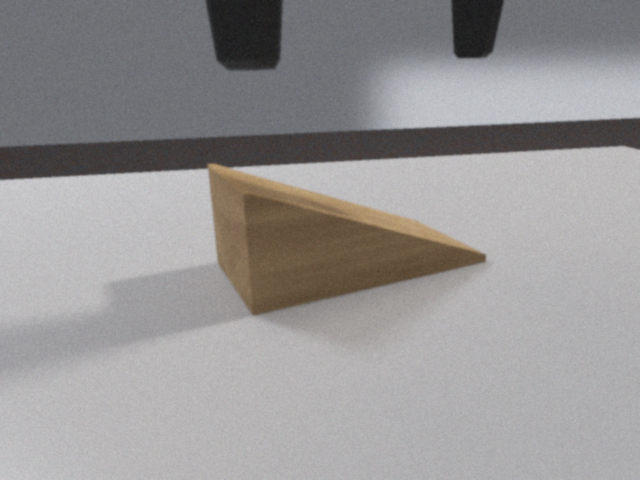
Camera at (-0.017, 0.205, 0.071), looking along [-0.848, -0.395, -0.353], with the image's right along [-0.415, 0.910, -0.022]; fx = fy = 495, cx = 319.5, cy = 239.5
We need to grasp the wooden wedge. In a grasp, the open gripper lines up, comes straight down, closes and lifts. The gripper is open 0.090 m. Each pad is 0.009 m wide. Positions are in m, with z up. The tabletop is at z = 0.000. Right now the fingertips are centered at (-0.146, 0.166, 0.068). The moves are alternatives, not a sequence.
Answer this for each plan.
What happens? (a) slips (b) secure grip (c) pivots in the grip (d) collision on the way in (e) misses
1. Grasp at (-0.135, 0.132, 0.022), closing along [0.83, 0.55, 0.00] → b
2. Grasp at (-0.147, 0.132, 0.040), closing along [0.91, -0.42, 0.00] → e
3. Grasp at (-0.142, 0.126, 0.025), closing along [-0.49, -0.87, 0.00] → b
